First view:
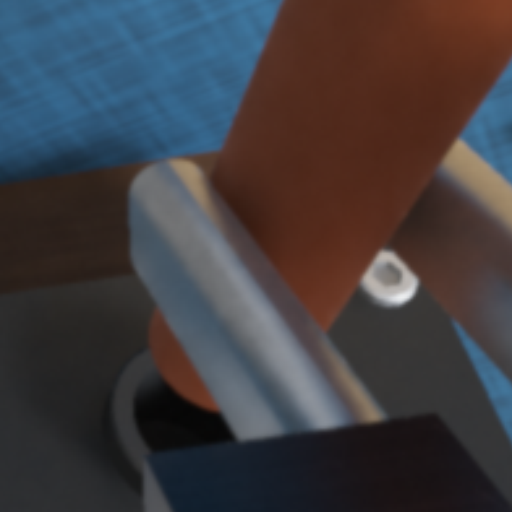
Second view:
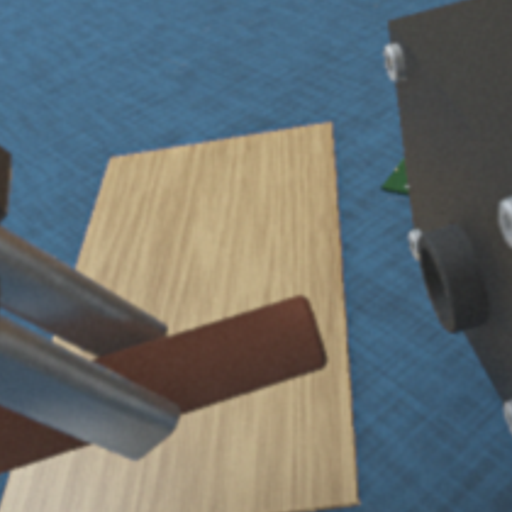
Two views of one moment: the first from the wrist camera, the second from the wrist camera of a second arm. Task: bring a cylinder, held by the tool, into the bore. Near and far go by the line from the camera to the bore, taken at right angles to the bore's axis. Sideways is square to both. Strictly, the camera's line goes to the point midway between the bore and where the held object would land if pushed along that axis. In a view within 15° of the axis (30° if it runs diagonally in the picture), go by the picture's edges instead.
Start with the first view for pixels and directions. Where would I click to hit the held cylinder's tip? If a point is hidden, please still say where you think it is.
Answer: (219, 349)

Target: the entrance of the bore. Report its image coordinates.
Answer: (198, 417)

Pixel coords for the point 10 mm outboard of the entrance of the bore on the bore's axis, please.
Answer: (216, 385)

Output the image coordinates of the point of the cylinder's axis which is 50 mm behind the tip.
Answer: (365, 76)

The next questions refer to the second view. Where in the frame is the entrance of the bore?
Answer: (434, 284)

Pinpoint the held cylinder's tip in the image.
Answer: (318, 329)

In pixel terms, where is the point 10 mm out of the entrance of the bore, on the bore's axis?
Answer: (380, 301)

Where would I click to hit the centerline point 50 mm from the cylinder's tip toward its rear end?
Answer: (24, 423)

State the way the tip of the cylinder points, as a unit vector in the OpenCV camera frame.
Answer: [0.95, -0.30, 0.11]

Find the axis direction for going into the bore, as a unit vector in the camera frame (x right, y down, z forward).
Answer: [0.95, -0.30, 0.11]

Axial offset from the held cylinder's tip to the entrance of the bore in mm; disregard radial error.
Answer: 22.0 mm

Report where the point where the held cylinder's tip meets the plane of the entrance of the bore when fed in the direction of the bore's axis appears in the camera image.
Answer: (439, 291)

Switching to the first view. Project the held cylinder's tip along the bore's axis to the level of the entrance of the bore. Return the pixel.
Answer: (179, 423)

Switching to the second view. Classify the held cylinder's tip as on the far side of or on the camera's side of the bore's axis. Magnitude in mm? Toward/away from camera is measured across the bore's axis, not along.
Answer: Camera's side, 1.9 mm

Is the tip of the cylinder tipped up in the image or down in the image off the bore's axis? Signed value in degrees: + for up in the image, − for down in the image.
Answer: 0

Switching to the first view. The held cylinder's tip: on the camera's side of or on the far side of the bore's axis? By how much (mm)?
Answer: Camera's side, 1.9 mm

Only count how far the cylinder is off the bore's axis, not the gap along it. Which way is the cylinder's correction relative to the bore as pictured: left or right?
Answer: Right

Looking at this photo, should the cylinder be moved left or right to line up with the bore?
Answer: It should be moved right.
